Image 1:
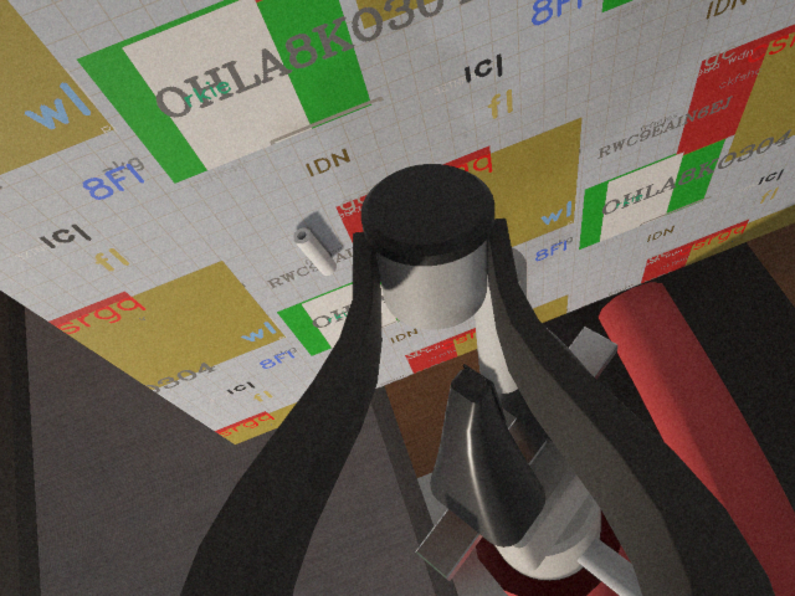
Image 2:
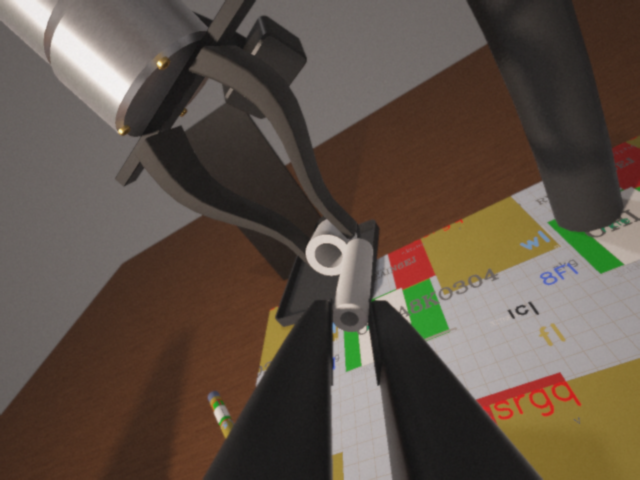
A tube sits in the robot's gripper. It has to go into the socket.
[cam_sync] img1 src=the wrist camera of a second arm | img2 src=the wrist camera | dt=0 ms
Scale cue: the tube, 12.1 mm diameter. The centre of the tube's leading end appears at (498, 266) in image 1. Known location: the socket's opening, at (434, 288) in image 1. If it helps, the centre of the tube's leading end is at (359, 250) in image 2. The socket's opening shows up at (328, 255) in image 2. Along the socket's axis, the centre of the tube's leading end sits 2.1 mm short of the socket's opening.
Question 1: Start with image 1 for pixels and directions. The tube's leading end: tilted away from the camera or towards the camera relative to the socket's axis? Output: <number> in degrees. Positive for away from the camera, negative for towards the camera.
-3.2
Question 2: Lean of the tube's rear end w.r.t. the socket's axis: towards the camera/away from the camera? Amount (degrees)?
3.2 degrees away
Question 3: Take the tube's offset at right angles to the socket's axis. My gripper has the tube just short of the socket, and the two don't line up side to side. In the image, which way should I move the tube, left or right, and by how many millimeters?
Left, 13.5 mm
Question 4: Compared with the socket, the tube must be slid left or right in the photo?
Left
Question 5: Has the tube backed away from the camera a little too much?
Yes
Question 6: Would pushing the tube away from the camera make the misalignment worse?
Yes
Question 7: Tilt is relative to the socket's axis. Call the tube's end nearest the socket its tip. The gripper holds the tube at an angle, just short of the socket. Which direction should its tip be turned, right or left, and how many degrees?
Right, 2.2 degrees
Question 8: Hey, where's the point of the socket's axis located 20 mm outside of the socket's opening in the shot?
(440, 345)
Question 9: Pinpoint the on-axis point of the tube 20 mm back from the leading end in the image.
(500, 319)
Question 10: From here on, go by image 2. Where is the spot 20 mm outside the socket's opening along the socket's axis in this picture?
(318, 279)
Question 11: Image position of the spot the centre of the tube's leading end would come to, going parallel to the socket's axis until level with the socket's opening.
(359, 248)
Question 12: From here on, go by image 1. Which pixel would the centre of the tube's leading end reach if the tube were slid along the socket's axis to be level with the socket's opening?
(498, 259)
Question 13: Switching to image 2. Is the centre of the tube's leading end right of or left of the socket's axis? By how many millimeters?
12.3 mm right
